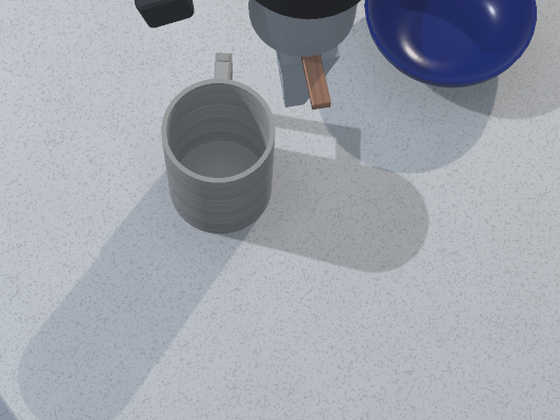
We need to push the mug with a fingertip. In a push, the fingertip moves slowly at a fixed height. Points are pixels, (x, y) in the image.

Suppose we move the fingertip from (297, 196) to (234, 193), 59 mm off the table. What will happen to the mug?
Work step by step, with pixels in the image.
In the image, it goes mostly left.
The center of mass is at (220, 154). Projected to the push's height, it's at (219, 147).
The push's line passes below the center of mass.
Pushing left, below the center of mass, turns it clockwise.
Answer: It slides, and turns clockwise by about 30° (seen from above).
